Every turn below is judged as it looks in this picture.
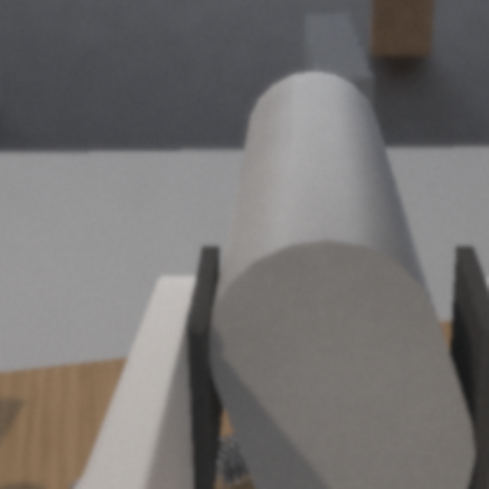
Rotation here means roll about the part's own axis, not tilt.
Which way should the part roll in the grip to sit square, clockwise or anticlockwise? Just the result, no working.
clockwise
